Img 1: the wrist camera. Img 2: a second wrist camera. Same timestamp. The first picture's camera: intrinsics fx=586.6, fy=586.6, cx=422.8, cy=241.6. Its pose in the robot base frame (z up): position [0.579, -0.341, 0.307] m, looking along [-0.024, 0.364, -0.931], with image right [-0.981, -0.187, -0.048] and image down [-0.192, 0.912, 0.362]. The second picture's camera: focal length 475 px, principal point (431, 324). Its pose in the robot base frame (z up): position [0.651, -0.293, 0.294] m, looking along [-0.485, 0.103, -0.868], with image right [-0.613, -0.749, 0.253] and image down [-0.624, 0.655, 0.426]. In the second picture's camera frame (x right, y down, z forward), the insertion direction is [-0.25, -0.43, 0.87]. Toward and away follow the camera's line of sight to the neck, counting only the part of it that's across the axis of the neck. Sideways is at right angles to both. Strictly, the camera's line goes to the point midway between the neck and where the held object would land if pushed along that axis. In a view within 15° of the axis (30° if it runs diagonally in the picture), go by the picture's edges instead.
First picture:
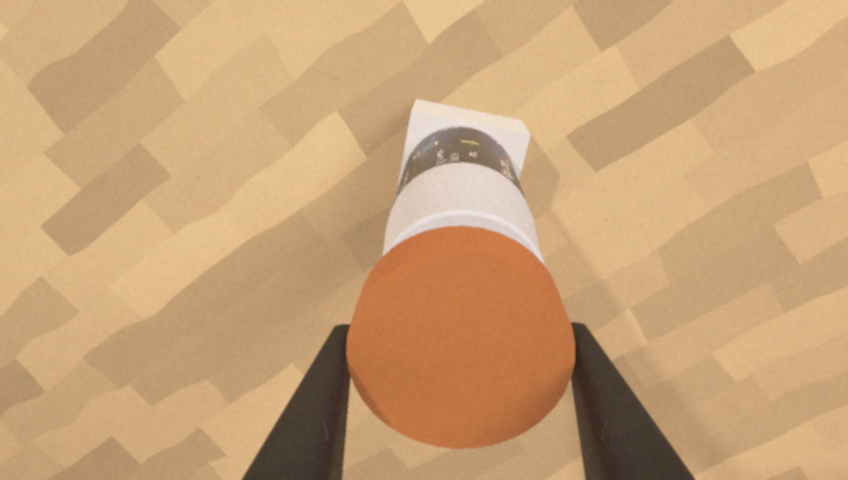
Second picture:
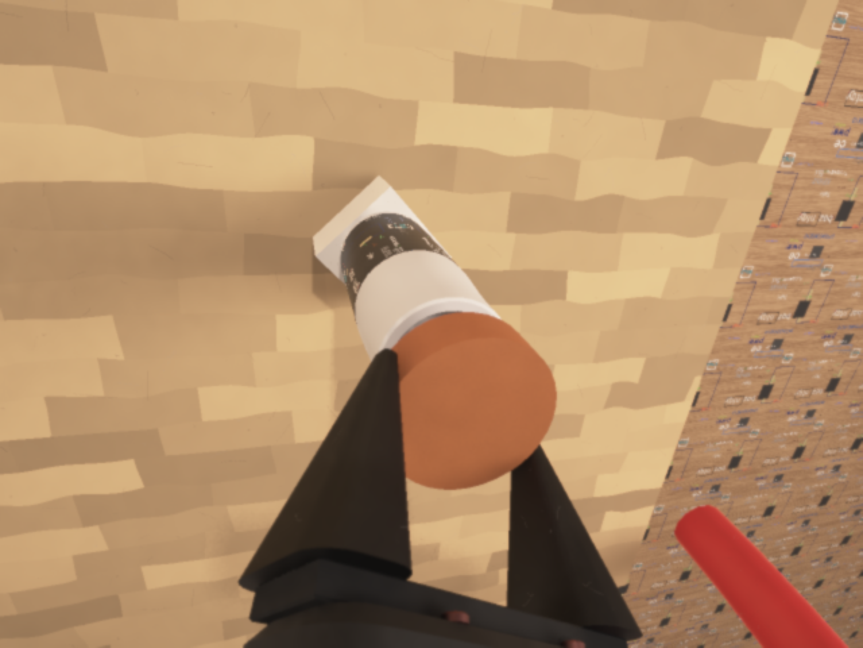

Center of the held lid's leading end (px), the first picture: (458, 321)
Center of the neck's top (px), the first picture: (461, 293)
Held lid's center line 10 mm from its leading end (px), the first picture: (459, 342)
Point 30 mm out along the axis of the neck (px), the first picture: (463, 352)
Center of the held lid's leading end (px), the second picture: (455, 387)
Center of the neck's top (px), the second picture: (446, 363)
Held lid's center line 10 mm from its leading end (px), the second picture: (465, 406)
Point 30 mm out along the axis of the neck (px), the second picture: (476, 417)
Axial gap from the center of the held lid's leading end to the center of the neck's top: 14.0 mm
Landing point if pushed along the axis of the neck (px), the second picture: (442, 364)
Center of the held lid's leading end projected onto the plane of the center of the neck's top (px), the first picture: (458, 296)
